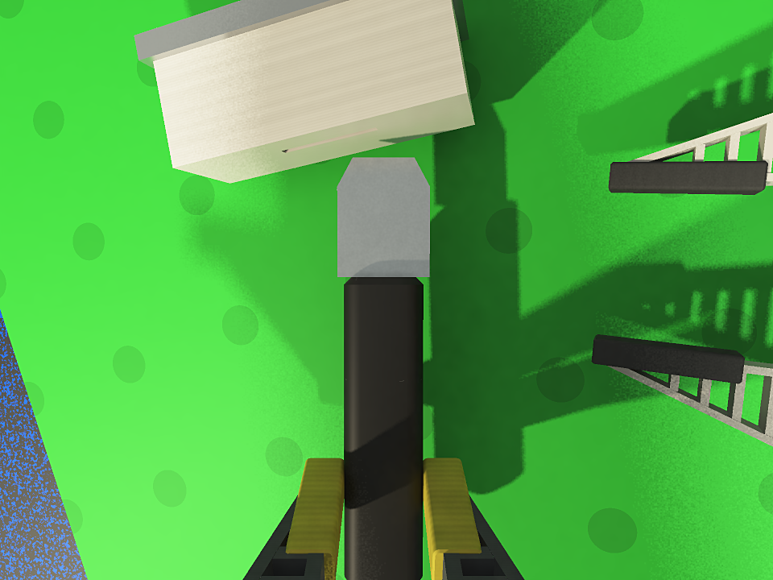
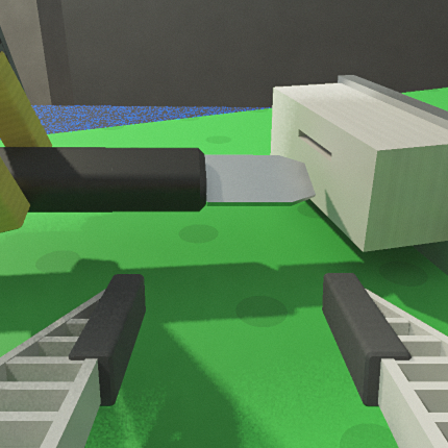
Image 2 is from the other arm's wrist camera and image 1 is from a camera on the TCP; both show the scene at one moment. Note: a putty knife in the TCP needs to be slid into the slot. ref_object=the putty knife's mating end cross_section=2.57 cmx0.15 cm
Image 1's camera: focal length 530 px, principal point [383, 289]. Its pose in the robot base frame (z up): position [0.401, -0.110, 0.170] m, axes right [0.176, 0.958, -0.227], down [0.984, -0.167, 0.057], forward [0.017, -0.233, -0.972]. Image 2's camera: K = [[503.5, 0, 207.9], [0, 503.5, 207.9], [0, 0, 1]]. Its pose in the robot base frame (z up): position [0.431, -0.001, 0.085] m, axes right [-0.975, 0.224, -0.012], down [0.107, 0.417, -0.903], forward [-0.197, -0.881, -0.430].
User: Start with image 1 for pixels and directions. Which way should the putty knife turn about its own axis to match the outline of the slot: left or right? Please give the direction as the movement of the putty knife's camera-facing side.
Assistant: left
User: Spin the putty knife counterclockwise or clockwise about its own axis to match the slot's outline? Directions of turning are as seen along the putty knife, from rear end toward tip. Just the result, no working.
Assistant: counterclockwise
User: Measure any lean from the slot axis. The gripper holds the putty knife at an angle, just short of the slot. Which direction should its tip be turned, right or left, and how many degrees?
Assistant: Left, 10.1 degrees
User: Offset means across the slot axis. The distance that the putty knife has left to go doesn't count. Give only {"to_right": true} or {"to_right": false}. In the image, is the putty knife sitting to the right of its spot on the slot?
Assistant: {"to_right": true}
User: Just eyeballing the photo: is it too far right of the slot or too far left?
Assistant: It's too far right.
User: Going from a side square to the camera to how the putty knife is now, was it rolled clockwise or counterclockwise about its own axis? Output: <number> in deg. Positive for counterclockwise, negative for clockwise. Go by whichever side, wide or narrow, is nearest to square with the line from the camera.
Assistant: 0.0
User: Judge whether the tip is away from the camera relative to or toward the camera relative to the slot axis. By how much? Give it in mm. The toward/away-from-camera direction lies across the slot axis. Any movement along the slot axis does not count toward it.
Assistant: away, 4 mm
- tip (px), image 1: [383, 157]
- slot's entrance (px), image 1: [329, 140]
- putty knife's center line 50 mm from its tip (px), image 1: [383, 337]
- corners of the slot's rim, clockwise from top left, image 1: [281, 150], [375, 127], [378, 130], [285, 152]
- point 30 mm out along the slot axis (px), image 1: [348, 250]
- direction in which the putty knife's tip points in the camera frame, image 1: [0.00, -1.00, -0.02]
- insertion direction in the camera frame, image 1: [-0.18, -0.98, -0.02]
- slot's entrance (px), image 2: [313, 144]
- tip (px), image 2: [309, 179]
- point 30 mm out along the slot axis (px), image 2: [227, 151]
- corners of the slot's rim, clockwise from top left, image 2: [298, 128], [331, 153], [331, 161], [298, 136]
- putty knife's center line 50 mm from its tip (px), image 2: [150, 179]
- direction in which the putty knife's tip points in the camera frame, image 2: [1.00, 0.00, 0.06]
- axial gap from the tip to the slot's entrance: 6 mm
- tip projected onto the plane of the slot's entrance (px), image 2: [328, 177]
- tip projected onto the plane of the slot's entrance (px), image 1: [379, 135]
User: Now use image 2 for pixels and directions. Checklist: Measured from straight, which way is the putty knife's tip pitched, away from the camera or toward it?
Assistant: The tip is pitched 8.6° toward the camera.
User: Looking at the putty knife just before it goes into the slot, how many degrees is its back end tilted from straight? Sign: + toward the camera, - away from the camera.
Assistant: -8.6°
